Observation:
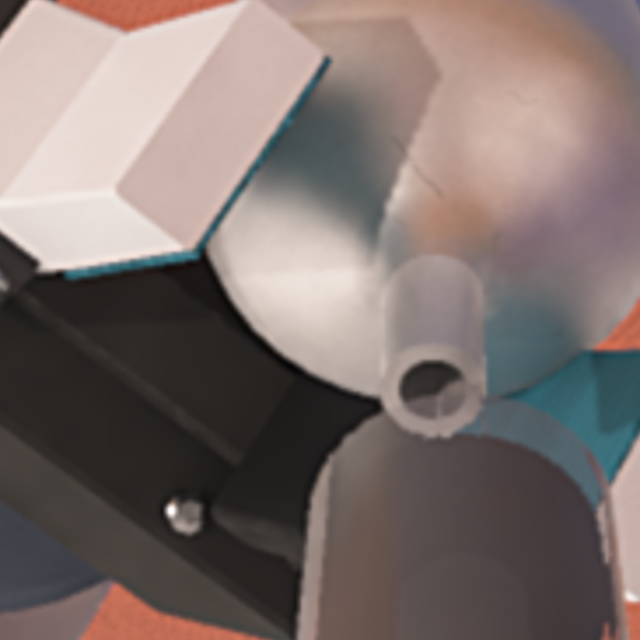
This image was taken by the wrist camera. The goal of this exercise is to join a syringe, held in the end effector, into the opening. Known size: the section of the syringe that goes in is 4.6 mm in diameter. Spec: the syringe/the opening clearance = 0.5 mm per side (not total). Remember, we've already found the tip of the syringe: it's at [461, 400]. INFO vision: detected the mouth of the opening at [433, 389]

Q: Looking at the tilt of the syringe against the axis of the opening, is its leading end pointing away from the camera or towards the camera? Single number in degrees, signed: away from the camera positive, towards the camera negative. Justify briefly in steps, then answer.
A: Leading end at [461, 400]
20 mm back along its center line: [462, 553]
If it were straight, that would be at [462, 553]
The difference has a component of 0.0 px away from the camera
At about 11.71 px/mm, that's 0.0 / 11.71 = 0.0 mm
Its back end leans asin(0.0 / 20) = 0° that way
Final answer: 0

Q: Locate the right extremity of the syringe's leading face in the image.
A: [484, 400]

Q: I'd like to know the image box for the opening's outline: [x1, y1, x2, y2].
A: [398, 359, 467, 419]

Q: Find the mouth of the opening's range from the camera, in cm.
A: 18.4 cm

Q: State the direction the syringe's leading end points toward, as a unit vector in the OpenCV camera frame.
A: [-0.01, -0.36, 0.93]

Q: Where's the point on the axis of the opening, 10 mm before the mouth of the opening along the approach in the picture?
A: [432, 460]

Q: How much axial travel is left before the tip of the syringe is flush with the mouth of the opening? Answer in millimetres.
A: 1.9 mm

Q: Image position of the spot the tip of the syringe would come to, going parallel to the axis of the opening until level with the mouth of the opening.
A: [461, 387]
